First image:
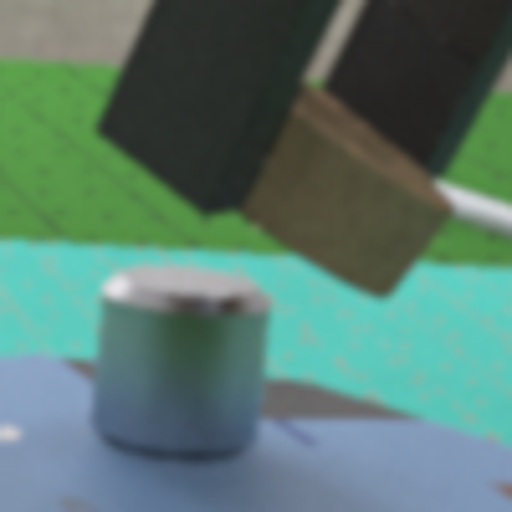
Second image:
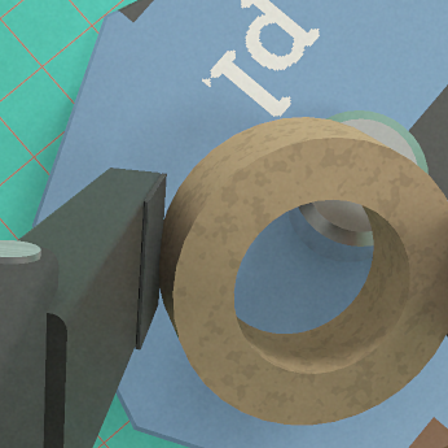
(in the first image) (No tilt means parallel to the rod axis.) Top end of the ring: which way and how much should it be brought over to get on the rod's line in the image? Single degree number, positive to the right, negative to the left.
-30°

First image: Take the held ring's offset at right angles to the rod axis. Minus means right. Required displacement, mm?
8 mm

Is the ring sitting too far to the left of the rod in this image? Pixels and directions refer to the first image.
No

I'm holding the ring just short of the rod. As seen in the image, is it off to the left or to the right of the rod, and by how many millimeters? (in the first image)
To the right, 8 mm

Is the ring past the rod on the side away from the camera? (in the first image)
No

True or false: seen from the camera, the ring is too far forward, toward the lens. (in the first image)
True
